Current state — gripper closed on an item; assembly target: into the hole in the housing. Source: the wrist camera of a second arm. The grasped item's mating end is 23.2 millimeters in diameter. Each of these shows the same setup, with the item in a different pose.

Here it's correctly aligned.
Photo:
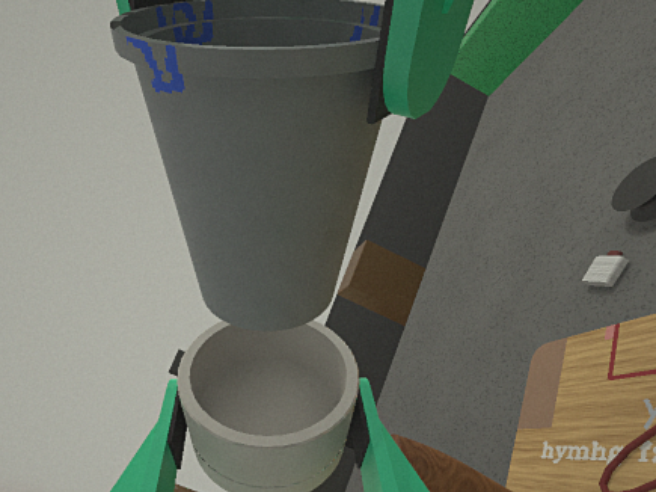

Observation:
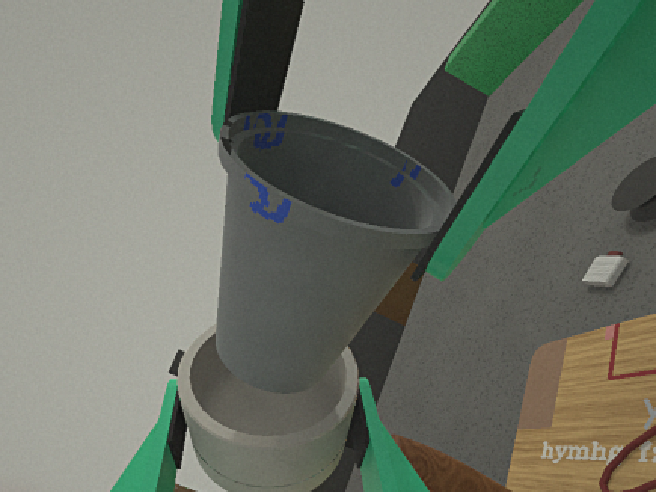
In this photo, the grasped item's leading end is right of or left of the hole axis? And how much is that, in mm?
1.0 mm right

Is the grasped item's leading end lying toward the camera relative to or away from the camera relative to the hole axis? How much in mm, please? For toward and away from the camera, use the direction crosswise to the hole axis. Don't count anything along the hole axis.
1.2 mm toward

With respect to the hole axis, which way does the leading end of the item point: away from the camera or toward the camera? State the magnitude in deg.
0 degrees
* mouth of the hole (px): (268, 368)
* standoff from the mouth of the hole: 8.0 mm

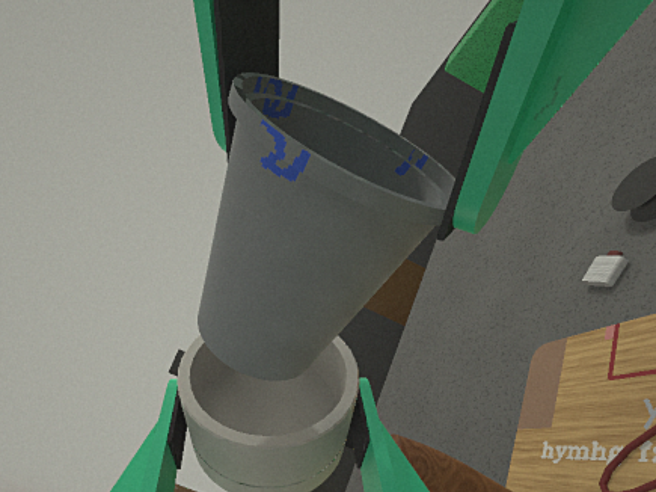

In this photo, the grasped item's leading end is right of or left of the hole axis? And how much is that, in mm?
2.0 mm left

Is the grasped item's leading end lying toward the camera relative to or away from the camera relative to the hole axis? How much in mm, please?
2.2 mm toward

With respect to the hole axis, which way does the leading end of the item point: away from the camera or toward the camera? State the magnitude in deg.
1 degree toward
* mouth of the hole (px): (268, 368)
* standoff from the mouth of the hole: 12.7 mm

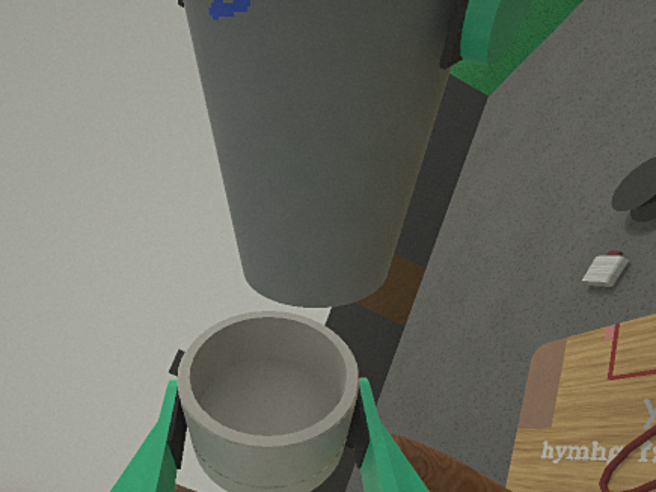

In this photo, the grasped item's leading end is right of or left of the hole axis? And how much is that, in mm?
7.7 mm right

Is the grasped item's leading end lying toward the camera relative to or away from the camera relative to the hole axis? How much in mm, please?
1.4 mm toward

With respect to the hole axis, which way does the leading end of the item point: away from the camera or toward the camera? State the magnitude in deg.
4 degrees toward
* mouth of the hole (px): (268, 368)
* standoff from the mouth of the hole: 27.4 mm

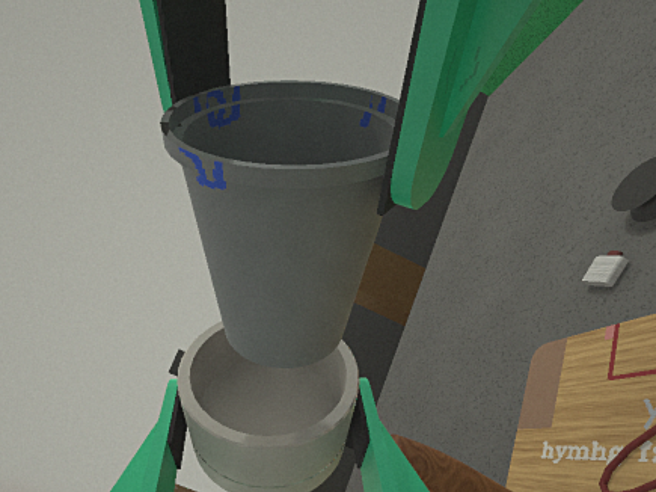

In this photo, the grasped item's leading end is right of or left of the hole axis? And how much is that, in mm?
3.1 mm right

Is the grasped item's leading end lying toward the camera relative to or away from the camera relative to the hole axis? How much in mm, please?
1.2 mm away

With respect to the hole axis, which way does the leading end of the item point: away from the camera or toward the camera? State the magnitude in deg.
0 degrees
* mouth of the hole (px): (268, 368)
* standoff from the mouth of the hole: 11.9 mm

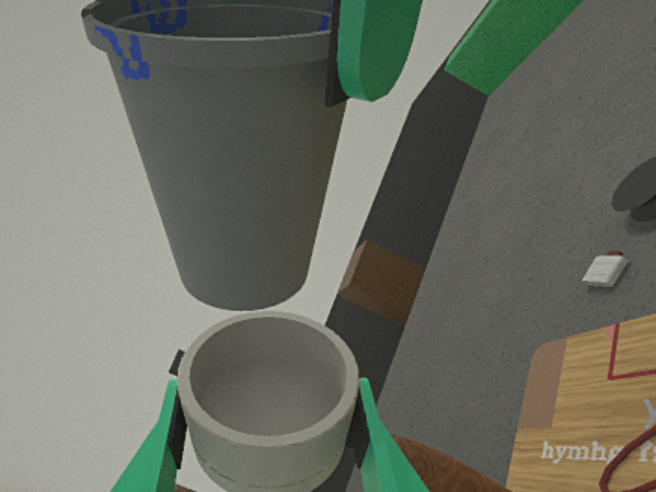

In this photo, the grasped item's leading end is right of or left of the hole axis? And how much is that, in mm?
4.1 mm left

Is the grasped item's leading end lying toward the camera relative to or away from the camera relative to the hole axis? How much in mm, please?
4.8 mm away

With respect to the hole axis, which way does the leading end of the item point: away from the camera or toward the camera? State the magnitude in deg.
2 degrees away
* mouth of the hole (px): (268, 368)
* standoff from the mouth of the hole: 22.4 mm

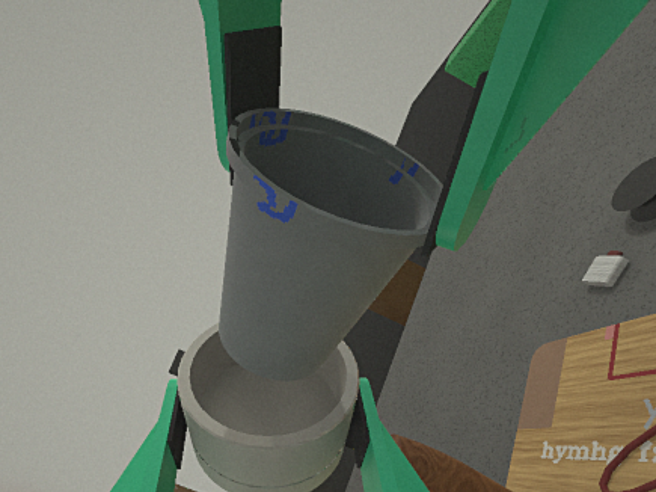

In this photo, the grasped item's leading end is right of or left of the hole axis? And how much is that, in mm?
1.2 mm right

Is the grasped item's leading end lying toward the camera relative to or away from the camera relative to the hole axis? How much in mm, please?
2.8 mm away

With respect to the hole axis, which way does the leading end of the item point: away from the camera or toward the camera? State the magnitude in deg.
2 degrees away
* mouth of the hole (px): (268, 368)
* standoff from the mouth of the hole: 7.1 mm

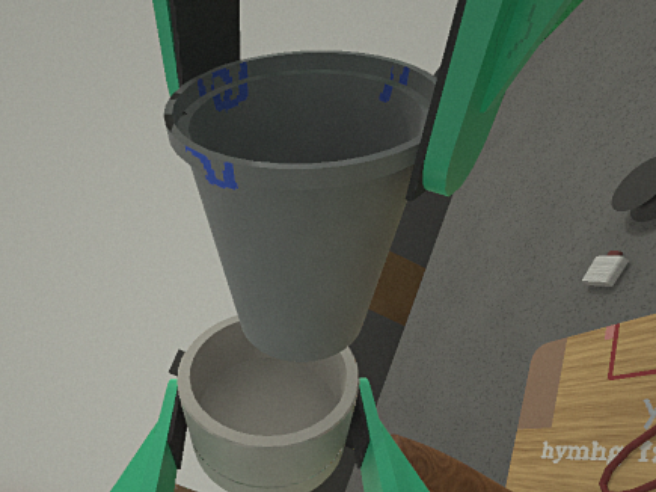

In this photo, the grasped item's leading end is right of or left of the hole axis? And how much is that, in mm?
6.2 mm right

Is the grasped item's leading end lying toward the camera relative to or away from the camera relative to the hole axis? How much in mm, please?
0.9 mm away

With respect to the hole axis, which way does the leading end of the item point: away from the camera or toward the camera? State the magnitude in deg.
5 degrees away
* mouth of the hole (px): (268, 368)
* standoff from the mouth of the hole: 15.0 mm
